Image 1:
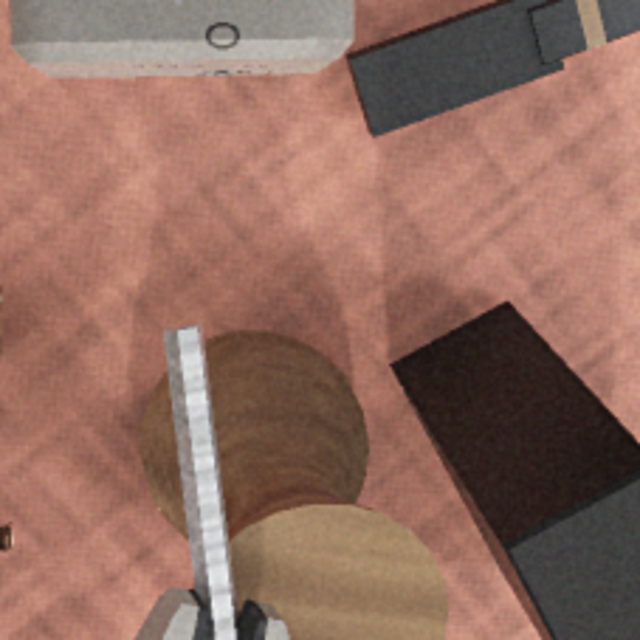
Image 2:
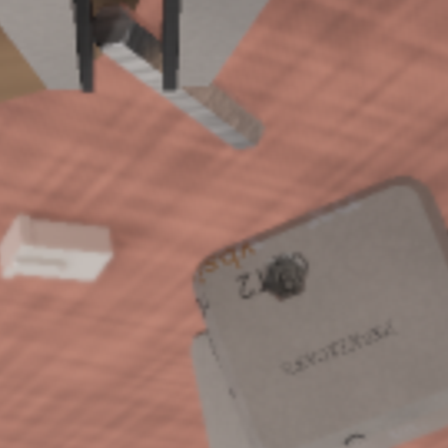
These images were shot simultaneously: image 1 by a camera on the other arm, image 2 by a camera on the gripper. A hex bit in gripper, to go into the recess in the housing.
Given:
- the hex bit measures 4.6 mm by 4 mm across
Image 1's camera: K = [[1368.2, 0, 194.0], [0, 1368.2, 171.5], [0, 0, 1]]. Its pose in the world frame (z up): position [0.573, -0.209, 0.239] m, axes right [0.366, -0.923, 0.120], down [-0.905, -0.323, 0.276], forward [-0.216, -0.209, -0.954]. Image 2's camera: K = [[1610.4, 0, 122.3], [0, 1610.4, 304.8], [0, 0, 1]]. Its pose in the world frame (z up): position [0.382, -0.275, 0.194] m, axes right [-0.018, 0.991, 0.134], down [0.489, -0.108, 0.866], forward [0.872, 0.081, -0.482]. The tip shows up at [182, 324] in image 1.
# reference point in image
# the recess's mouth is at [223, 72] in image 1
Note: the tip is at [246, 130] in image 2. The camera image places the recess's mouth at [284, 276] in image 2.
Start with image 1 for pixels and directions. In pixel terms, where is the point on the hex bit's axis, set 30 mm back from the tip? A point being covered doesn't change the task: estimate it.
[214, 586]

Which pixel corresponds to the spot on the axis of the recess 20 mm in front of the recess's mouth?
[226, 261]

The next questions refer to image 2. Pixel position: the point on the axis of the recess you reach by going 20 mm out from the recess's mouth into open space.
[249, 241]

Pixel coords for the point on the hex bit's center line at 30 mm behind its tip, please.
[141, 49]

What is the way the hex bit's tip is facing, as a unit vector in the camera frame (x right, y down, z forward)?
[0.39, 0.15, 0.91]

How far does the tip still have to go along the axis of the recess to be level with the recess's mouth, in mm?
27.8 mm

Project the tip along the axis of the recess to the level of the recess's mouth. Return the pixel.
[294, 193]

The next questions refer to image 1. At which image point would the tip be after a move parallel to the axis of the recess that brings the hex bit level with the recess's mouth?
[178, 78]

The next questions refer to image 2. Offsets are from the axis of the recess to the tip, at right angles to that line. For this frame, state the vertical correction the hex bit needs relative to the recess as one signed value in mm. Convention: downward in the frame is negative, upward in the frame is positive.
-10.4 mm

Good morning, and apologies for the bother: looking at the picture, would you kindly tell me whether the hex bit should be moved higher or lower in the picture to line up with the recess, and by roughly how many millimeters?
Lower, by 10.4 mm

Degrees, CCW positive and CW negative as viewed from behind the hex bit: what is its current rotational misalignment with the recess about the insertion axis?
-17°

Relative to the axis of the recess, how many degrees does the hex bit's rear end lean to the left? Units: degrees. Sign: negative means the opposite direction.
6

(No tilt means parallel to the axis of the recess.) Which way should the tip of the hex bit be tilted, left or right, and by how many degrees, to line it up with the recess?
Left, 6 degrees

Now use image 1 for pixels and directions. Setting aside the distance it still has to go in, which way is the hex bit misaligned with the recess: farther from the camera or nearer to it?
Farther

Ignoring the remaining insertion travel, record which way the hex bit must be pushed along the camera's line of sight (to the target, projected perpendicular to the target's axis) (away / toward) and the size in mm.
Toward, 9.3 mm

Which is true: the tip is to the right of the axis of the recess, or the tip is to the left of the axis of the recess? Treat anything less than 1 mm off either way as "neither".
Left

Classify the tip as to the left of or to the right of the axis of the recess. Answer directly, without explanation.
Left
